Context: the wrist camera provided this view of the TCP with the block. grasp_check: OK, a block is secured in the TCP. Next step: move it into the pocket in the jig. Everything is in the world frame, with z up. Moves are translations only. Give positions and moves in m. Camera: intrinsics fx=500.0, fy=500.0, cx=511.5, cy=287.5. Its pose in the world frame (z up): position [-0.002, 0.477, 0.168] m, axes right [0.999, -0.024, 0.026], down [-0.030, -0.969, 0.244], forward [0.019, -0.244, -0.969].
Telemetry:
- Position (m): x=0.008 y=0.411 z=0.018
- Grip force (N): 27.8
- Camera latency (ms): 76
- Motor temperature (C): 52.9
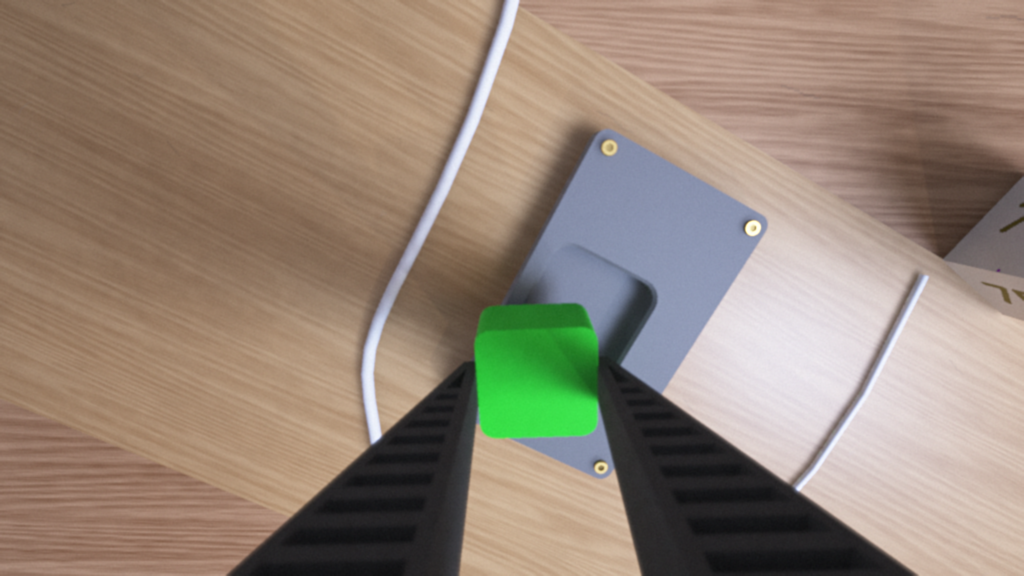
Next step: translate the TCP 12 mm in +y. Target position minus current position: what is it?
x=0.000 y=0.012 z=0.000
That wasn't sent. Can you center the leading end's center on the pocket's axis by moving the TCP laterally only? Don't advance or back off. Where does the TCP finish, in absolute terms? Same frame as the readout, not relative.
x=0.026 y=0.422 z=0.018
